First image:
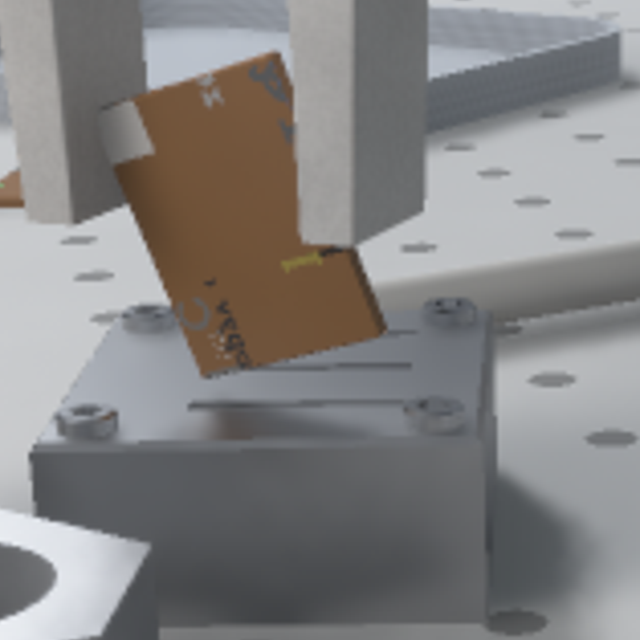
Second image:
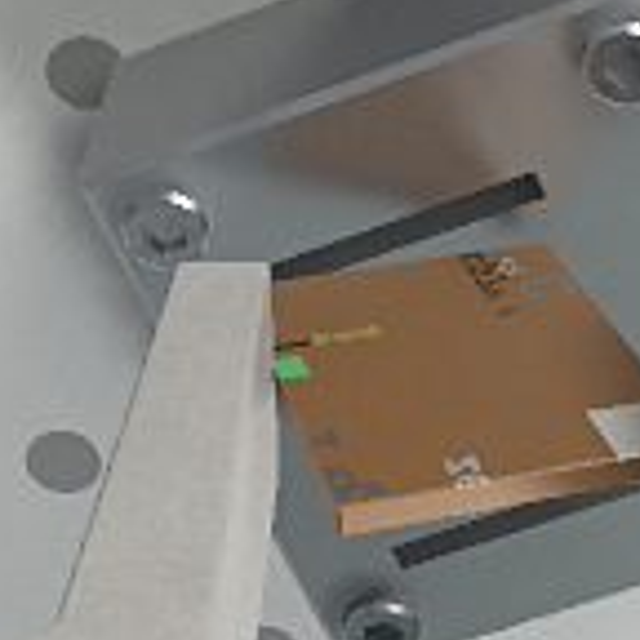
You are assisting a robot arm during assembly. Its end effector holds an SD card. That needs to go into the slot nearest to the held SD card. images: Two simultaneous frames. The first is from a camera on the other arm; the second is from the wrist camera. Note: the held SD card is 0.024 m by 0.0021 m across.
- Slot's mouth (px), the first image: (296, 403)
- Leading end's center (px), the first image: (294, 356)
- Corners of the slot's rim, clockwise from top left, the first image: (190, 402), (405, 398), (404, 405), (187, 409)
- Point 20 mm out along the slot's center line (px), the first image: (286, 226)
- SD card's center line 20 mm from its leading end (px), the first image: (225, 187)
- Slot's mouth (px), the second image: (395, 235)
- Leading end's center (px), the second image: (393, 275)
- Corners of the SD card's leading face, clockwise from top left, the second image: (236, 286), (543, 240), (543, 265), (237, 311)
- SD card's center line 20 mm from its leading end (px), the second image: (470, 398)
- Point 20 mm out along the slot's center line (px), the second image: (385, 388)
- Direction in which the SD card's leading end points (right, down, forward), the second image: [-0.29, -0.25, 0.92]
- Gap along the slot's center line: 5 mm
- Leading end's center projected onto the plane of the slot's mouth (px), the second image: (396, 237)
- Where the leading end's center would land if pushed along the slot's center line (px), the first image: (296, 403)

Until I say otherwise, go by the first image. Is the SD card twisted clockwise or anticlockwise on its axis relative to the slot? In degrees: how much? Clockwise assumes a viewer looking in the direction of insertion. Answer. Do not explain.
22.1° clockwise

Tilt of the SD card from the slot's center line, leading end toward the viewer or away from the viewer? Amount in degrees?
2.0° toward

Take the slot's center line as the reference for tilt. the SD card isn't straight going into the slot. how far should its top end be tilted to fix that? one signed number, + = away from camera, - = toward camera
-2.0°

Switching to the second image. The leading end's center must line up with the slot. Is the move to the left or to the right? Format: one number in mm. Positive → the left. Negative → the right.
0
